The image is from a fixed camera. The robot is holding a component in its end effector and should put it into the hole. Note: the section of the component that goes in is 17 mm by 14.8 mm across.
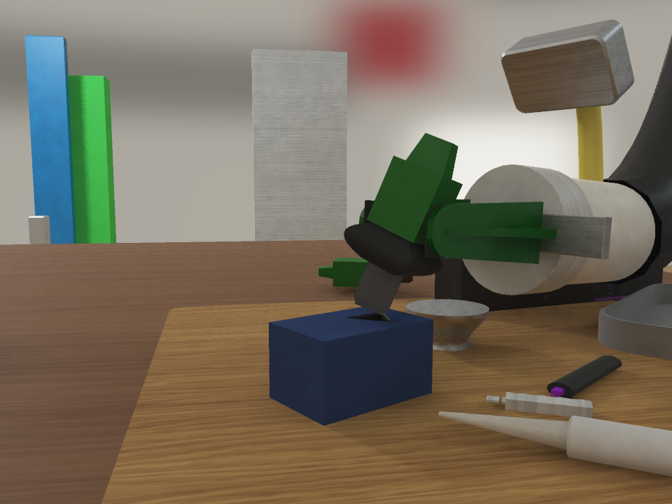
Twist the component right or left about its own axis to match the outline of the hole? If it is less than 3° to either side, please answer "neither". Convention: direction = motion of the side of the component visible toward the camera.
left
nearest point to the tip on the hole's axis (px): [373, 306]
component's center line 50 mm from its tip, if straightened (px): [369, 198]
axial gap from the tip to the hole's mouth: 5 mm

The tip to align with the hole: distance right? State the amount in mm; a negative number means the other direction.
2

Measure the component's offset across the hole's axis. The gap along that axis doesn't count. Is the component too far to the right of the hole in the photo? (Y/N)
N
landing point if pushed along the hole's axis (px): [368, 318]
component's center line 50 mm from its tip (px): [412, 207]
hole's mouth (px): [373, 316]
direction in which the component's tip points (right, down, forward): [-0.38, 0.91, 0.19]

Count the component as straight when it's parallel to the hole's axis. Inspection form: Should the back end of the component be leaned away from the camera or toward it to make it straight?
The back end should be leaned 4° away from the camera.

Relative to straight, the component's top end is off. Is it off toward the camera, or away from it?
toward
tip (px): [368, 307]
